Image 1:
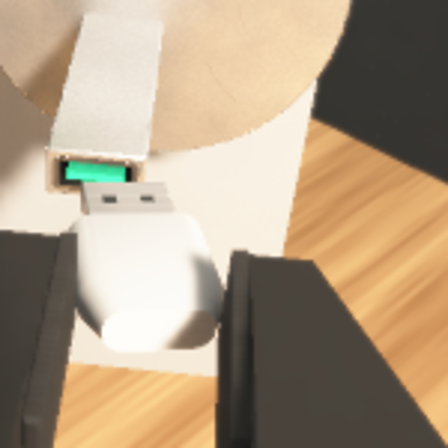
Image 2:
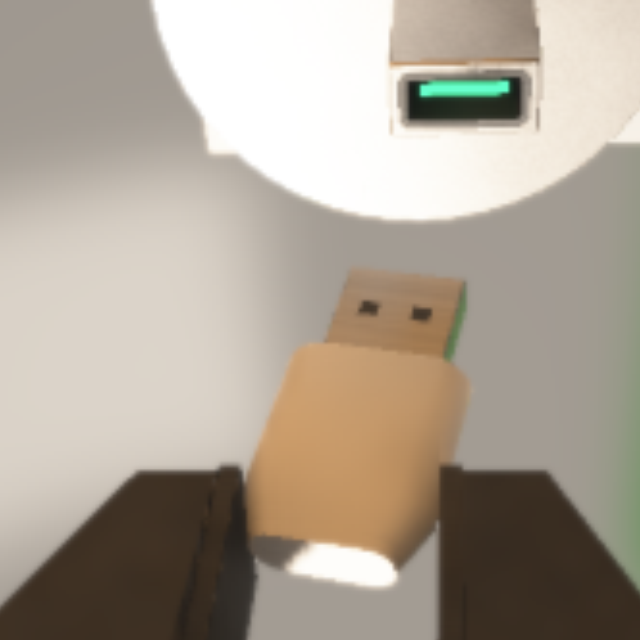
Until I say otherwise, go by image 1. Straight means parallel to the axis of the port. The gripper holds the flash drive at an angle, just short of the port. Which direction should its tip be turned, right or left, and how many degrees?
Right, 11 degrees
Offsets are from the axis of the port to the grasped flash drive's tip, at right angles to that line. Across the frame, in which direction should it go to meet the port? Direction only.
left
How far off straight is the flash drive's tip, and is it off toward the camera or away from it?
9°, away from the camera
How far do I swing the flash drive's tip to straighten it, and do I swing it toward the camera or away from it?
9°, toward the camera
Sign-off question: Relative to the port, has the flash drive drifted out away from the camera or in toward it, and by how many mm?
In toward the camera, 10.8 mm
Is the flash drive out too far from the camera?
No
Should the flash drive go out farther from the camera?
Yes
